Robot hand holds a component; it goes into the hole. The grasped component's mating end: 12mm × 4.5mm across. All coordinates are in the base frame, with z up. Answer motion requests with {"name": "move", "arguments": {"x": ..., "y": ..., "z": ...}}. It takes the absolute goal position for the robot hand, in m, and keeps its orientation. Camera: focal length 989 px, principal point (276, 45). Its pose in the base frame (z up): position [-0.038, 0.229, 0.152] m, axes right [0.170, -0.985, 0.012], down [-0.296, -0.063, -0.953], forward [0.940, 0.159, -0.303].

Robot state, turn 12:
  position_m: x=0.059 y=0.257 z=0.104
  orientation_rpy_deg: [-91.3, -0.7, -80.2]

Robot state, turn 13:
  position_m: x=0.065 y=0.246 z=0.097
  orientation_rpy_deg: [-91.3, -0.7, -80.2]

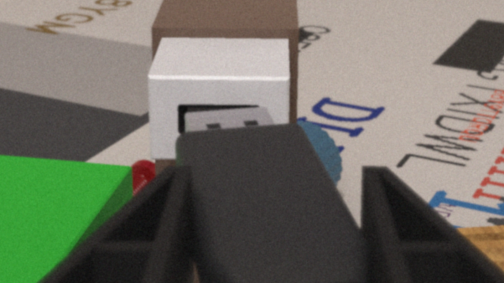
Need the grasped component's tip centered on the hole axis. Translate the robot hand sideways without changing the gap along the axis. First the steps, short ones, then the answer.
Now at x=0.065 y=0.246 z=0.097
Move by x=0.000 y=0.001 z=-0.002
x: 0.065 + 0.000 = 0.065
y: 0.246 + 0.001 = 0.247
z: 0.097 - 0.002 = 0.095
=> {"name": "move", "arguments": {"x": 0.065, "y": 0.247, "z": 0.095}}

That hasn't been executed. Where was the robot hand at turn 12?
x=0.059 y=0.257 z=0.104

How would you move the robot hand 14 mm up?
{"name": "move", "arguments": {"x": 0.065, "y": 0.246, "z": 0.111}}
